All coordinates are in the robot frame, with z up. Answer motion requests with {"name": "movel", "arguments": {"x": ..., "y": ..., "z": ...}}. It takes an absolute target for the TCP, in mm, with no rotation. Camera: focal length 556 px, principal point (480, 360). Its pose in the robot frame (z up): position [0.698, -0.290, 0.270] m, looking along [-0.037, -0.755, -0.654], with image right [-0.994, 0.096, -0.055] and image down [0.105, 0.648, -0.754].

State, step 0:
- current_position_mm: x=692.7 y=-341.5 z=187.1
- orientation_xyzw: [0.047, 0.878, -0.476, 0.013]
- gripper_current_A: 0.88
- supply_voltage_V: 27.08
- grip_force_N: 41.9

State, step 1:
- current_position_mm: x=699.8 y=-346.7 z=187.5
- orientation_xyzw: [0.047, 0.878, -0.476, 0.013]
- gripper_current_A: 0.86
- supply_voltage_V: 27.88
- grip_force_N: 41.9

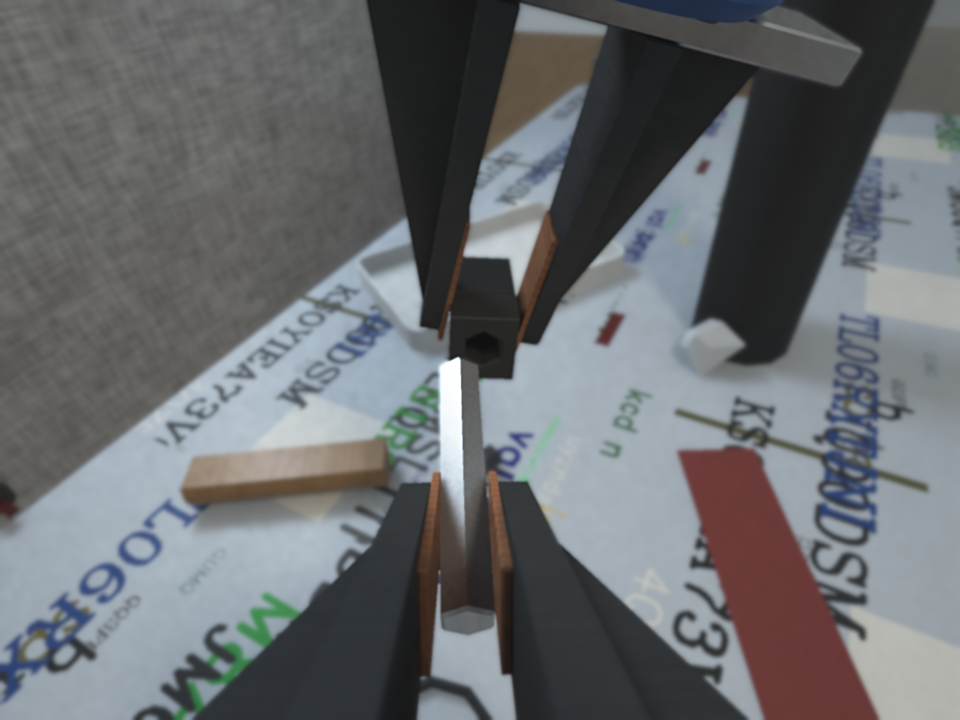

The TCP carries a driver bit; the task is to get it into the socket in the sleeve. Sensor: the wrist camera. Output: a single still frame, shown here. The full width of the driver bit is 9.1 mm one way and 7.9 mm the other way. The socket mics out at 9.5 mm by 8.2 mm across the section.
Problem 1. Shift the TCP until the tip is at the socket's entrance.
{"name": "movel", "arguments": {"x": 693.9, "y": -357.7, "z": 183.7}}
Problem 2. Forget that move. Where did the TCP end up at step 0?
x=692.7 y=-341.5 z=187.1
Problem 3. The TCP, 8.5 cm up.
{"name": "movel", "arguments": {"x": 699.8, "y": -346.7, "z": 272.5}}
